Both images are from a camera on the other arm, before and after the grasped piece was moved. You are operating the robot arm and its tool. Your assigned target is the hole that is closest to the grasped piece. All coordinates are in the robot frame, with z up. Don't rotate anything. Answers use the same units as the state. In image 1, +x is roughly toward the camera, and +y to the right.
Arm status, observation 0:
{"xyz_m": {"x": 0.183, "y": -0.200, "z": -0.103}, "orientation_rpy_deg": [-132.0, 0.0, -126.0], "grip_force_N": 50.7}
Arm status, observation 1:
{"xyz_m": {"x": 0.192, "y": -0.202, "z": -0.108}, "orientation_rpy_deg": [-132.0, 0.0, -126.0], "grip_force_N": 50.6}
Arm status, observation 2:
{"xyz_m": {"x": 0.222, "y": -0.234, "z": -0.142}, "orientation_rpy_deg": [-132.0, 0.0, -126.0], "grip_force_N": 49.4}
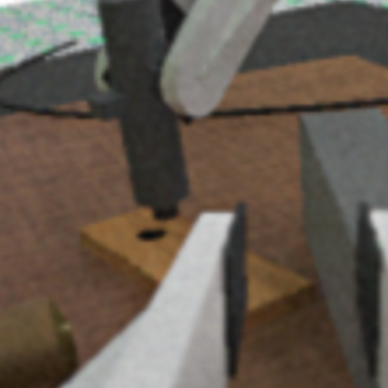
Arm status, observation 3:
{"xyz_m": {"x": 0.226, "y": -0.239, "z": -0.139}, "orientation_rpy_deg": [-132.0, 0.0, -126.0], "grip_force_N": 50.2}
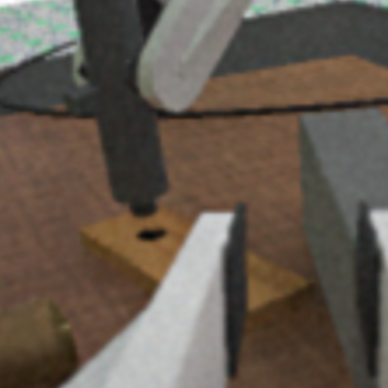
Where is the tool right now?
{"x": 0.226, "y": -0.239, "z": -0.139}
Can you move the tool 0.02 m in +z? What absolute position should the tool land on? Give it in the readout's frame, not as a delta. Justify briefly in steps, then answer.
Now at {"x": 0.226, "y": -0.239, "z": -0.139}
Move by {"x": 0.000, "y": 0.000, "z": 0.020}
x: 0.226 + 0.000 = 0.226
y: -0.239 + 0.000 = -0.239
z: -0.139 + 0.020 = -0.119
So: {"x": 0.226, "y": -0.239, "z": -0.119}
